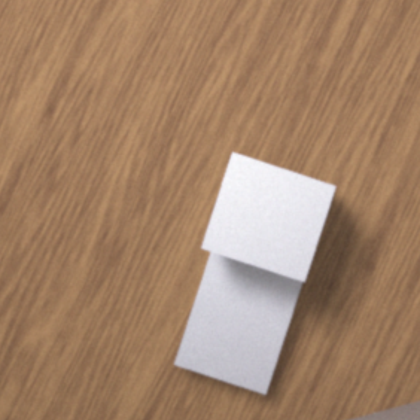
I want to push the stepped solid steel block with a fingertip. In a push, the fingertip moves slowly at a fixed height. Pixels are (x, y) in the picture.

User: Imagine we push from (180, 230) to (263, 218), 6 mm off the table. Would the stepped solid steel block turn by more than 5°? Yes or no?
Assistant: Yes
